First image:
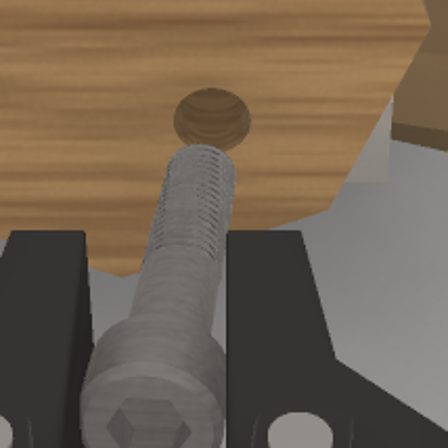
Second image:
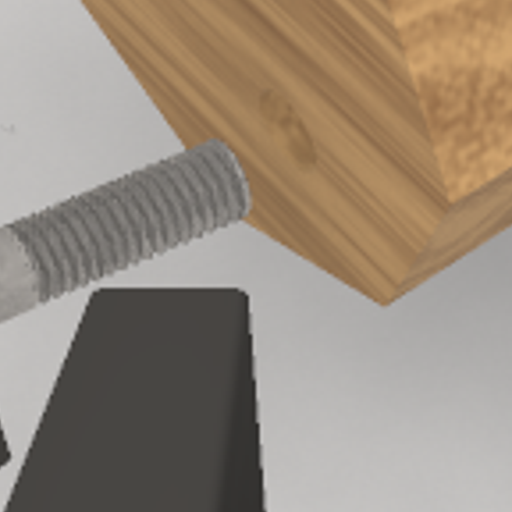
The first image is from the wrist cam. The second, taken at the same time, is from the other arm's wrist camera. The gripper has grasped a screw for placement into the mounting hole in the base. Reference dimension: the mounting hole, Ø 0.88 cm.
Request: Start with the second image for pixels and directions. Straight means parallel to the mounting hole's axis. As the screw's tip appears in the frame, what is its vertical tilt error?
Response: Tip tilted down
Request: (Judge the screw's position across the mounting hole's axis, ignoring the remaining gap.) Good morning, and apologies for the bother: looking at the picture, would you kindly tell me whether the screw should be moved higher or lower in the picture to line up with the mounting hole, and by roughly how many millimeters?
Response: Higher, by 0.9 mm
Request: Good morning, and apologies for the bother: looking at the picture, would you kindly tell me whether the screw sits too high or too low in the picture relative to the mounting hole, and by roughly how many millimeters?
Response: Too low, by 0.9 mm
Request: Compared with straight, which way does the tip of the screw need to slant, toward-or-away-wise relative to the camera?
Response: Toward the camera
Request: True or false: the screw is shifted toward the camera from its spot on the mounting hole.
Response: False
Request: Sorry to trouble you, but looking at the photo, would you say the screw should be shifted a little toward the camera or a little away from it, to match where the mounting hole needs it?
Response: toward
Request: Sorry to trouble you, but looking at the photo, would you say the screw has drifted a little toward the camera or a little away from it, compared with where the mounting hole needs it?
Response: away
